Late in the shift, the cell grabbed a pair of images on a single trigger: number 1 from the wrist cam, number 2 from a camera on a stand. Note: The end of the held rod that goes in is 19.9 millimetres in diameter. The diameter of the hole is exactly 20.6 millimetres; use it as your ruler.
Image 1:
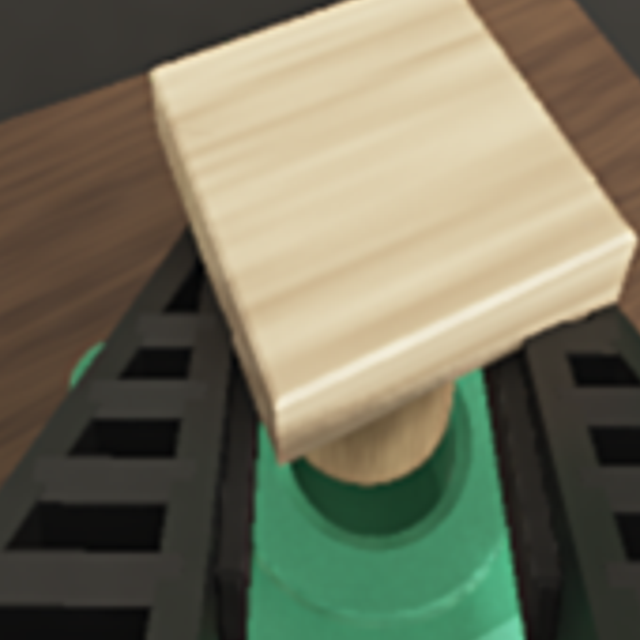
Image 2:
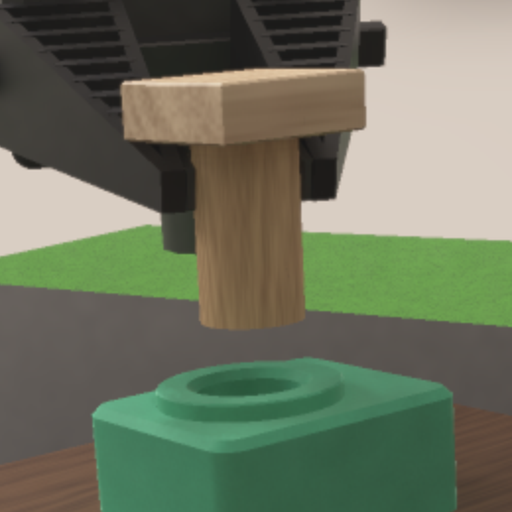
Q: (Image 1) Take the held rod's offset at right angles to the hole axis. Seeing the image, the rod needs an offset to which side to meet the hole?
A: The right
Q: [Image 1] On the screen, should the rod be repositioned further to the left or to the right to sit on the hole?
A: It should be repositioned further to the right.
